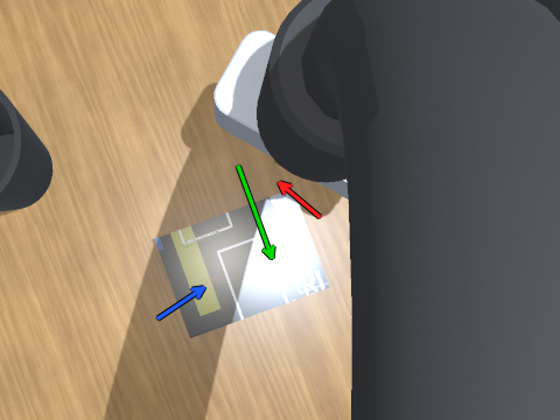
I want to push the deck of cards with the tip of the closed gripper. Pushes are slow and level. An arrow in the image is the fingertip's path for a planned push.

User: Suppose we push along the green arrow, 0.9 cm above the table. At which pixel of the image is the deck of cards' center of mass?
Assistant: (241, 262)

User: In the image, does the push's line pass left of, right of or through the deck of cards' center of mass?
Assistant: Right of it

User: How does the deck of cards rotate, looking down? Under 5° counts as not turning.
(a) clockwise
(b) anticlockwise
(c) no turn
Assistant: a
